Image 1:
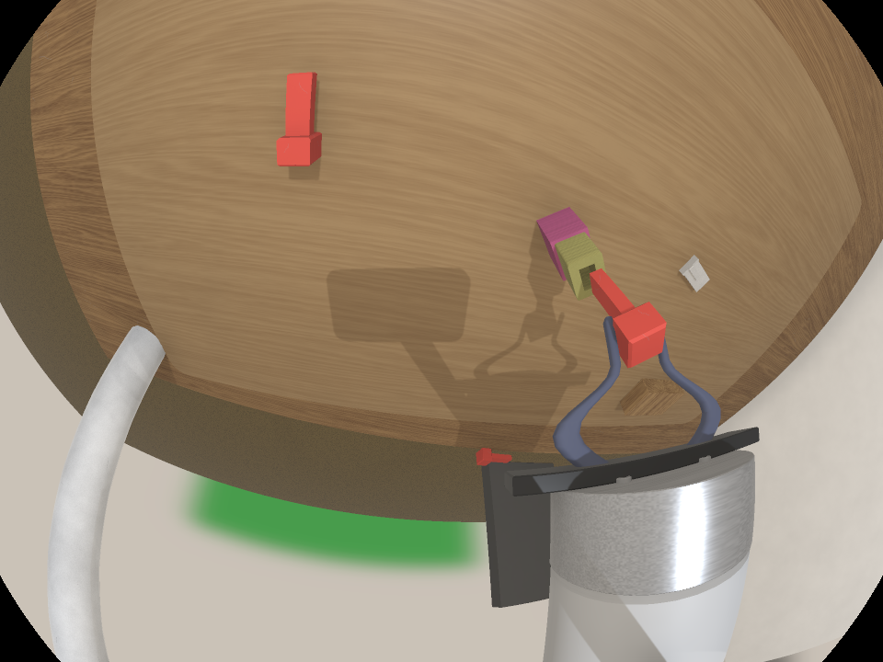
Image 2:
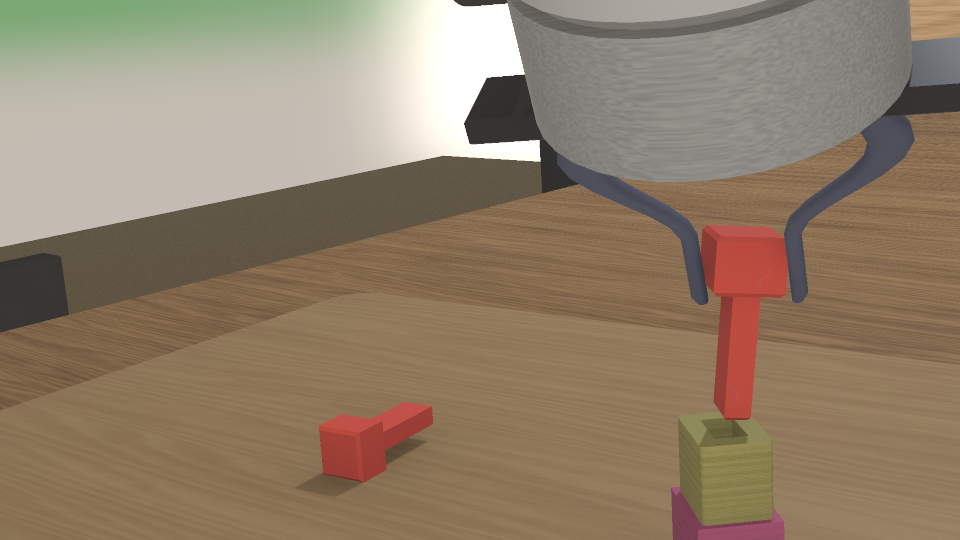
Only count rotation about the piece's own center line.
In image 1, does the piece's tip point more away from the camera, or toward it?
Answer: Away

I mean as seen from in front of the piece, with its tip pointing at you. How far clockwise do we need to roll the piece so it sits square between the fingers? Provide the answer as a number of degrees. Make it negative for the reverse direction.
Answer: -21
